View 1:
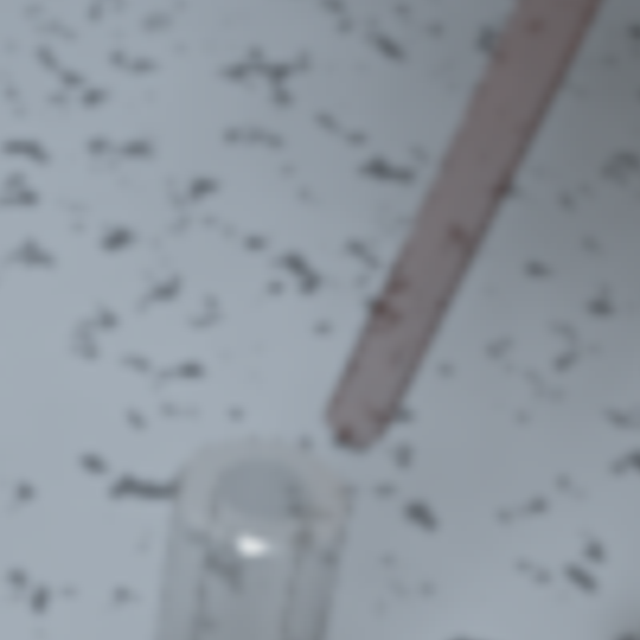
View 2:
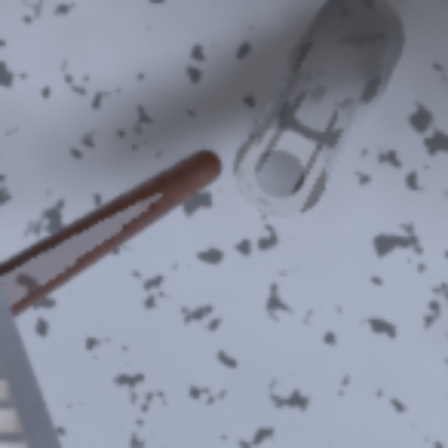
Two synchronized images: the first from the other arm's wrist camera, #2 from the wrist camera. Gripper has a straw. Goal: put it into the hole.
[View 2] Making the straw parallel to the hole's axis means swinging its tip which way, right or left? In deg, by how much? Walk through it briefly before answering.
Tip at (204, 167)
50 mm back along its center line: (129, 213)
If it were straight, that would be at (113, 300)
The difference has a component of 13.7 px right
At about 7.58 px/mm, that's 13.7 / 7.58 = 1.8 mm
Its back end leans asin(1.8 / 50) = 2° that way, so its tip points left
Answer: 2° right

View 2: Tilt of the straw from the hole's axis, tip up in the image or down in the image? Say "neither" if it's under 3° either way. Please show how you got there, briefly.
Tip at (204, 167)
50 mm back along its center line: (129, 213)
If it were straight, that would be at (113, 300)
The difference has a component of 83.4 px up in the image
At about 7.26 px/mm, that's 83.4 / 7.26 = 11.5 mm
Its back end leans asin(11.5 / 50) = 13° that way, so its tip points down in the image
Answer: down

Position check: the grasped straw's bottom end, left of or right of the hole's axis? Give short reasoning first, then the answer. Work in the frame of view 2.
Tip at (204, 167), hole at (279, 174)
Gap along the axis ≈ 1.1 mm
Pushed straight in, it lands at (206, 164)
Its miss has a component of 73.4 px left
Scale that way ≈ 6.42 px/mm
Offset = 73.4 / 6.42 = 11.4 mm
Answer: left
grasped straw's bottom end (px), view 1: (355, 422)
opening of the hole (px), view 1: (263, 489)
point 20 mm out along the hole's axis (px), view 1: (297, 289)
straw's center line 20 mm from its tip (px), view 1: (434, 258)
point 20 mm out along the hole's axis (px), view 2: (251, 222)
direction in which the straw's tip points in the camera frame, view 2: [0.20, -0.04, 0.98]
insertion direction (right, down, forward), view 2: [0.25, -0.27, 0.93]
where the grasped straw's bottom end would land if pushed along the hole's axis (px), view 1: (353, 432)
